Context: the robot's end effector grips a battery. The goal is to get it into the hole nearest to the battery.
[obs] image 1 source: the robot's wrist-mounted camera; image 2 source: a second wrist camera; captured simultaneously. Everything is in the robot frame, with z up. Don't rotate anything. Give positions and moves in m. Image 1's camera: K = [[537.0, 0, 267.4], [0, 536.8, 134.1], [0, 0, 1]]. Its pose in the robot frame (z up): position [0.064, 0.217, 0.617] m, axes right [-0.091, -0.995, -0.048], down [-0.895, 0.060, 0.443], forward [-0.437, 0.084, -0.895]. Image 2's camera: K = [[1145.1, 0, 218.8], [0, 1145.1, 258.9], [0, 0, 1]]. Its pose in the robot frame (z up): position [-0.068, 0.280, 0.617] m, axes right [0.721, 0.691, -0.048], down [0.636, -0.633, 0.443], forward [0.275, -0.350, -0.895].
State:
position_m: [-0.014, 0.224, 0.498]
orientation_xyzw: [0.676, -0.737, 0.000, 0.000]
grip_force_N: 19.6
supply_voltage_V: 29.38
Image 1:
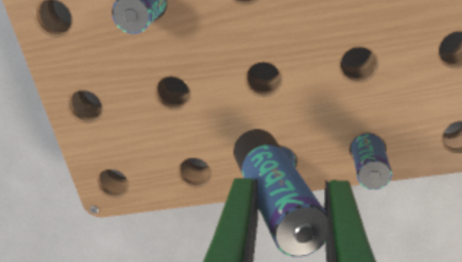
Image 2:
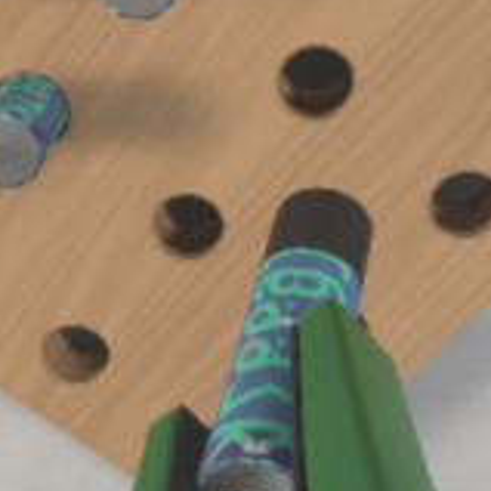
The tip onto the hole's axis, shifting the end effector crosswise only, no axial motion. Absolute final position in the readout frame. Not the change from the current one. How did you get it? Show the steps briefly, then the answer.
Now at [-0.014, 0.224, 0.498]
Move by [0.000, 0.001, 0.000]
x: -0.014 + 0.000 = -0.014
y: 0.224 + 0.001 = 0.225
z: 0.498 + 0.000 = 0.498
=> [-0.014, 0.225, 0.498]

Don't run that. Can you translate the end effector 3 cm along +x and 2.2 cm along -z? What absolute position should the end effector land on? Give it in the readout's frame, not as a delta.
[0.016, 0.224, 0.476]
